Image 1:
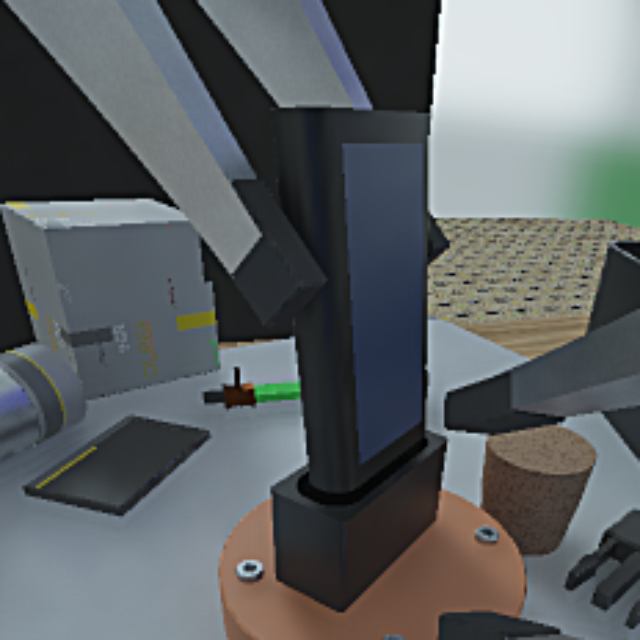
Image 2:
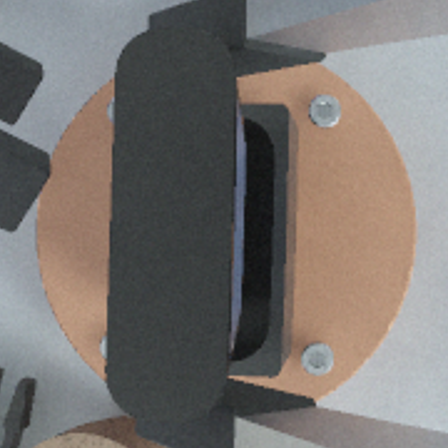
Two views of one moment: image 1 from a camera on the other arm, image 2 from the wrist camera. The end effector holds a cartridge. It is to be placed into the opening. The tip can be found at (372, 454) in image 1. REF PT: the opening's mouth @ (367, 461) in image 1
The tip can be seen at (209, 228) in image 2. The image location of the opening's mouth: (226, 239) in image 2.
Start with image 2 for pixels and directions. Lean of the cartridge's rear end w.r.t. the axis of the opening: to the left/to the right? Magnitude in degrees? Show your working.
Tip at (209, 228)
50 mm back along its center line: (186, 226)
If it were straight, that would be at (143, 225)
The difference has a component of 43.4 px to the right
At about 8.2 px/mm, that's 43.4 / 8.2 = 5.3 mm
Its rear end leans asin(5.3 / 50) = 6° that way, so its tip points to the left
Final answer: right, 6°
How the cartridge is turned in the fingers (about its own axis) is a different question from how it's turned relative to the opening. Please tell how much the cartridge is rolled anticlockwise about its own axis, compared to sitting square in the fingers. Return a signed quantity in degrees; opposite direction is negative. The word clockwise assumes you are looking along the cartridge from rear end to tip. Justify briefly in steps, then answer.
Across its tip, its midline runs from (205, 340) to (212, 116)
Square in the fingers, that would run from (205, 340) to (212, 116)
So it's rolled about 0°
Final answer: 0
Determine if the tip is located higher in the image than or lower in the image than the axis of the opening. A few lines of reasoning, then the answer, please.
Tip at (209, 228), opening at (226, 239)
Gap along the axis ≈ 3.6 mm
Pushed straight in, it lands at (212, 228)
Its miss has a component of 11.2 px toward the top of the picture
Scale that way ≈ 5.64 px/mm
Offset = 11.2 / 5.64 = 2.0 mm
Final answer: higher
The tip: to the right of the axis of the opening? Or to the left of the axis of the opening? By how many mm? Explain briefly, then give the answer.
Tip at (209, 228), opening at (226, 239)
Gap along the axis ≈ 3.6 mm
Pushed straight in, it lands at (212, 228)
Its miss has a component of 13.5 px to the left
Scale that way ≈ 5.56 px/mm
Offset = 13.5 / 5.56 = 2.4 mm
Final answer: left, 2.4 mm
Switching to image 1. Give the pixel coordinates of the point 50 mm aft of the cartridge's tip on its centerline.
(362, 229)
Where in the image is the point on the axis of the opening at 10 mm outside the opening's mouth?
(369, 425)
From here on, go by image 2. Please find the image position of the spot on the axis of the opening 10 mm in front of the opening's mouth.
(217, 239)
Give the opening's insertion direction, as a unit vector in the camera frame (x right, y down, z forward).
[0.29, 0.05, 0.96]
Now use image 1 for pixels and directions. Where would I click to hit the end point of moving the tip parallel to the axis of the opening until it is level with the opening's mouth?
(371, 467)
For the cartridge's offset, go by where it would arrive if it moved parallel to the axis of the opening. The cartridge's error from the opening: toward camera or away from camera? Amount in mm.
Toward camera, 2.9 mm.
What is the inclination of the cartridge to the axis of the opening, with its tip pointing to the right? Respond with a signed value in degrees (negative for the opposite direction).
5
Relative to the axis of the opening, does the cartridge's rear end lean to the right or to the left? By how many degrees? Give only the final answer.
left, 5°
